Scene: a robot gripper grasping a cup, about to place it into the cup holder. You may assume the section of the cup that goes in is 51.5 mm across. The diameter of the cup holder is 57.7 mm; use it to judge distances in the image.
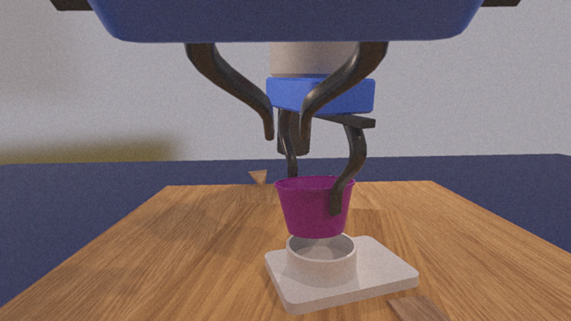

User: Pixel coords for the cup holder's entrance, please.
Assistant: [321, 243]
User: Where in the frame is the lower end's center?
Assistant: [315, 228]
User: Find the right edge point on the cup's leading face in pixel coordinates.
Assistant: [344, 228]
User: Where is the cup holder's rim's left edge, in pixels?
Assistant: [289, 242]
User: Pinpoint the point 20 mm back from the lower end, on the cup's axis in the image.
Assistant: [315, 207]
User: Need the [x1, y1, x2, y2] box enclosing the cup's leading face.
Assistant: [287, 220, 344, 238]
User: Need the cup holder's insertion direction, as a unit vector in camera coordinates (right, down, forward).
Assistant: [0.02, 0.98, 0.19]
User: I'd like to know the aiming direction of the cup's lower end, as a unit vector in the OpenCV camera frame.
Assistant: [0.05, 0.99, 0.09]
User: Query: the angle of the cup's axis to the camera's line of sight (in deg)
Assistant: 72
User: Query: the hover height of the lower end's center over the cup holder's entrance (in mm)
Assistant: 9.9
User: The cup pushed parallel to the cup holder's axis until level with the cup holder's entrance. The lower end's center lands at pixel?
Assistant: [315, 239]
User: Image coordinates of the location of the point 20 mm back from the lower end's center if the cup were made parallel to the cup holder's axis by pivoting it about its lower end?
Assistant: [315, 208]
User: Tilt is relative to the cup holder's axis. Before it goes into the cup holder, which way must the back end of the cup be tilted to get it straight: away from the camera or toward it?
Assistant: The back end must be tilted 6° toward the camera.
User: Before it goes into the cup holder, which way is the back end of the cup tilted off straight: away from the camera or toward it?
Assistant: The back end is tilted 6° away from the camera.
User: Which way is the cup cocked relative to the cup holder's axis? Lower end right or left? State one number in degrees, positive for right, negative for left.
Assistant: +2
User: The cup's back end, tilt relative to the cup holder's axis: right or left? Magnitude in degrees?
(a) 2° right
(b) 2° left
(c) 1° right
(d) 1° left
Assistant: b
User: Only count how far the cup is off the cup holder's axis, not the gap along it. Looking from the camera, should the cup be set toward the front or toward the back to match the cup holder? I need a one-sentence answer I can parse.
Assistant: It should be set toward the front.
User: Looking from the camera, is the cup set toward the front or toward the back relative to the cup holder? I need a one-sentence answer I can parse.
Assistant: It is set toward the back.
